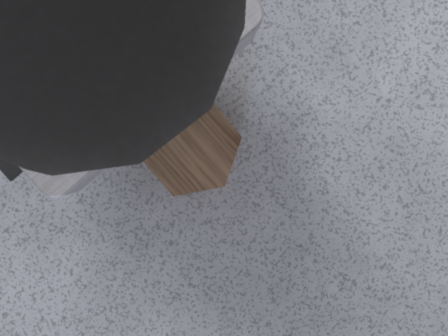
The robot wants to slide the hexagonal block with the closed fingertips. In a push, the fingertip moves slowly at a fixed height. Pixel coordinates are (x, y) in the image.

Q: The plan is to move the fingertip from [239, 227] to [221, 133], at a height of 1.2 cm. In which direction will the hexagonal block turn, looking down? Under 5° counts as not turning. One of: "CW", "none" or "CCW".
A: CCW
